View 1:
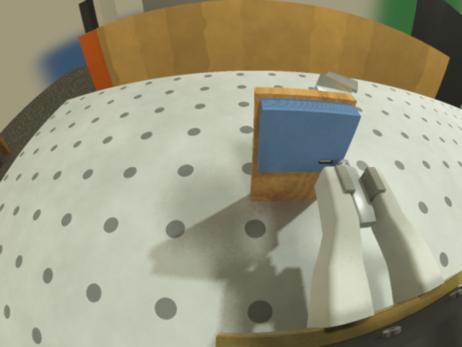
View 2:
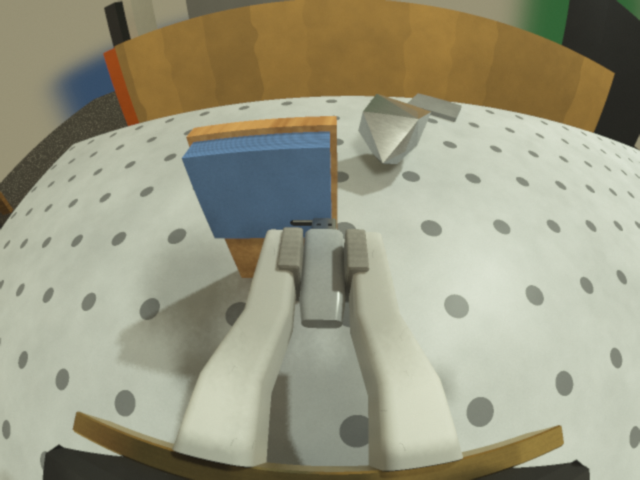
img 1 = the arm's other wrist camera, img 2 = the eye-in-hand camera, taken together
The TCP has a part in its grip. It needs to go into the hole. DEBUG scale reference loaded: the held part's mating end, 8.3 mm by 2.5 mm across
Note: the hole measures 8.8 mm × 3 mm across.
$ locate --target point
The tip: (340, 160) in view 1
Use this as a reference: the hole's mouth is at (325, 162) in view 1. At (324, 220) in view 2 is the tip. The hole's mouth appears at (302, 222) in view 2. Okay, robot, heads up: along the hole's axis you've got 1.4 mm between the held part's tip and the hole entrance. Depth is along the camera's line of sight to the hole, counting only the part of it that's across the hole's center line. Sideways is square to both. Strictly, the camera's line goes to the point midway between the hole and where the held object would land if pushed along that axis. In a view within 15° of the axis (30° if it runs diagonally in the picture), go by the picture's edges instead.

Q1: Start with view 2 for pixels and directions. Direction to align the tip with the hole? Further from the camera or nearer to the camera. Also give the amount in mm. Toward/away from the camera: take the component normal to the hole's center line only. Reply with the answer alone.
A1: Further, 3 mm
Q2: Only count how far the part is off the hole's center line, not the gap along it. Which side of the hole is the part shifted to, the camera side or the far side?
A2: The camera side, 3 mm.
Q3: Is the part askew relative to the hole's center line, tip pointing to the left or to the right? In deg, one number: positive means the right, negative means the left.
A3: 0
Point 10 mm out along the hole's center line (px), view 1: (331, 176)
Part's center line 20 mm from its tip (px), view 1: (353, 191)
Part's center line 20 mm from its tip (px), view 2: (323, 268)
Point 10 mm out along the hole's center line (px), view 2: (300, 244)
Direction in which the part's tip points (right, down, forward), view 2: [0.03, -0.75, 0.66]
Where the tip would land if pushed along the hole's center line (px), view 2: (324, 217)
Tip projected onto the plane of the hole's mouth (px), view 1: (340, 158)
